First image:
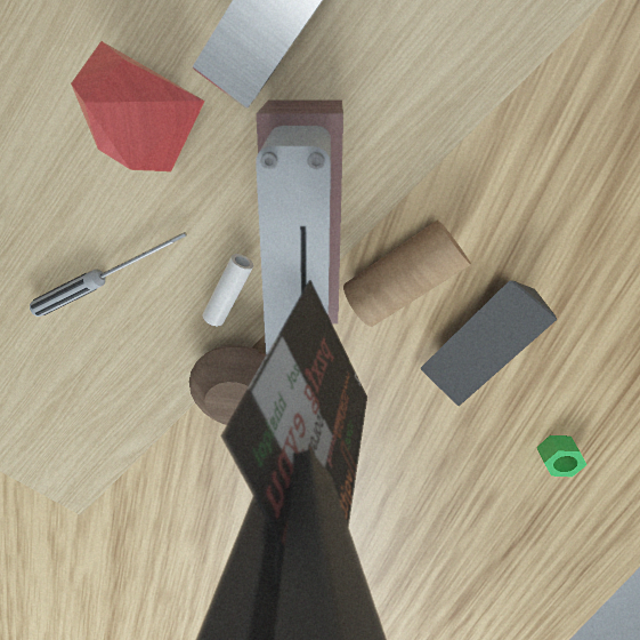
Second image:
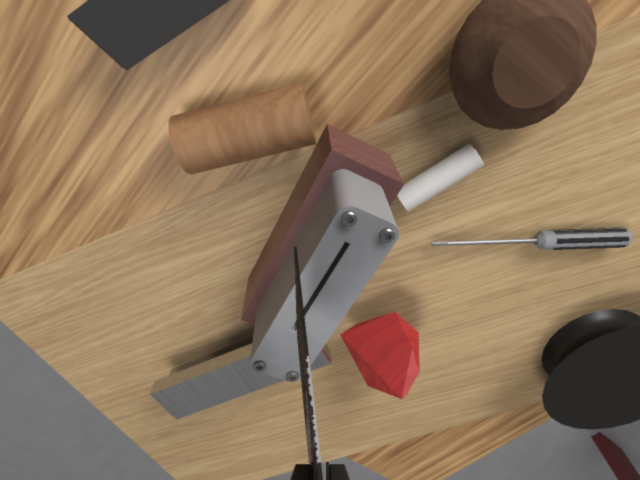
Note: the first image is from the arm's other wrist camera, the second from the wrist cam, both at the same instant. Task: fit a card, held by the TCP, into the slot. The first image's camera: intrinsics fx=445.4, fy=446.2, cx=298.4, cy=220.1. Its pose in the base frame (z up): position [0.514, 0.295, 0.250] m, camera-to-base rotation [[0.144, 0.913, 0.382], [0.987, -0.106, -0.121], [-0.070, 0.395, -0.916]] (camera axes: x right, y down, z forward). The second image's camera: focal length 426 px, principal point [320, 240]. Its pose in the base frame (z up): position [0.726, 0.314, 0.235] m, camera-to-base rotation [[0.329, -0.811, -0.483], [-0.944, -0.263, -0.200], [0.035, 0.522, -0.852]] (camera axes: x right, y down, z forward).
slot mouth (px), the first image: [303, 283]
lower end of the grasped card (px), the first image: [338, 339]
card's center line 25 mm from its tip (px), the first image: [327, 376]
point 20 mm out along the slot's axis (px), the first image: [300, 310]
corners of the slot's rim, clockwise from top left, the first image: [300, 225], [305, 226], [306, 335], [301, 335]
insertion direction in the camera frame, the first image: [0.07, -0.39, 0.92]
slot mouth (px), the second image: [318, 290]
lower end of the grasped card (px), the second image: [296, 296]
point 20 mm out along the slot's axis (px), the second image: [319, 320]
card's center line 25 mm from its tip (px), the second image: [302, 353]
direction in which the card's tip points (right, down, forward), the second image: [-0.12, -0.68, 0.72]
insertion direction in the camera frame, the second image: [-0.04, -0.52, 0.85]
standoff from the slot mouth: 24.3 mm
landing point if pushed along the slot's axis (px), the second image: [297, 260]
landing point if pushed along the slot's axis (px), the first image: [338, 304]
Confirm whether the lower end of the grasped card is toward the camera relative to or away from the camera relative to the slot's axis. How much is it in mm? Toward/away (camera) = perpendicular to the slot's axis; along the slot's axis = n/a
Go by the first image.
9.9 mm away
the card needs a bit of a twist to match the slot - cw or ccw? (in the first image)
cw
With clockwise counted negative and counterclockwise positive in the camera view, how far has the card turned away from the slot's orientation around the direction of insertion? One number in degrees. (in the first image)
+27°
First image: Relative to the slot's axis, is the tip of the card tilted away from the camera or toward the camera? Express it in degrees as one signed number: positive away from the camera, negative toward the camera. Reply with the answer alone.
8
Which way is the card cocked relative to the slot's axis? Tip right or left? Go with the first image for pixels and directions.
right
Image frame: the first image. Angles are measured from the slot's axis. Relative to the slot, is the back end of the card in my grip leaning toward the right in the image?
No
